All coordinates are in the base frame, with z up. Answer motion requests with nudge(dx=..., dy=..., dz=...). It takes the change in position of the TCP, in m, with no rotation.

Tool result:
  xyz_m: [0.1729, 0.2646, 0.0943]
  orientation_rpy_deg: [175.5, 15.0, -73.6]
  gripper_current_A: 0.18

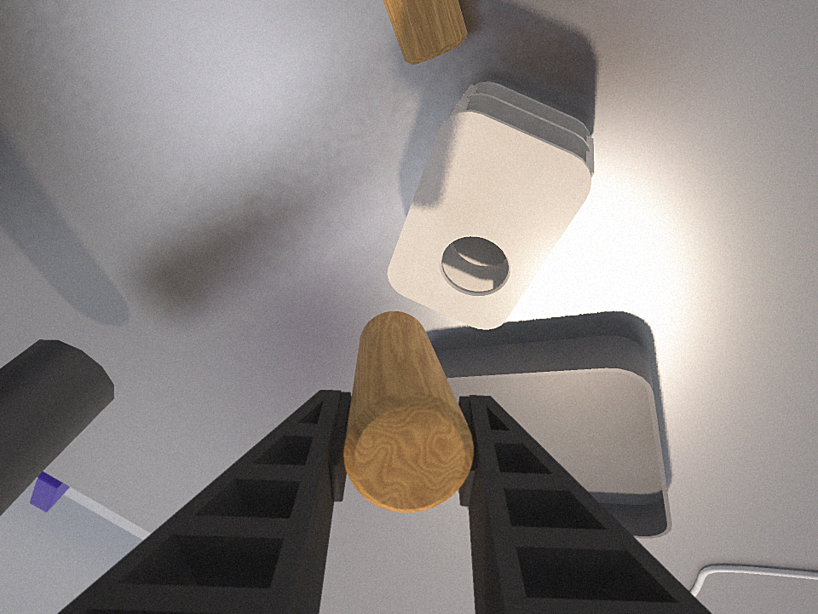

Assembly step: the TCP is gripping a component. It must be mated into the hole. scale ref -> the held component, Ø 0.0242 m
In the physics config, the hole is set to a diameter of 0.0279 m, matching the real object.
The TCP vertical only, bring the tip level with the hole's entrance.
nudge(dx=0.0000, dy=0.0000, dz=-0.0465)
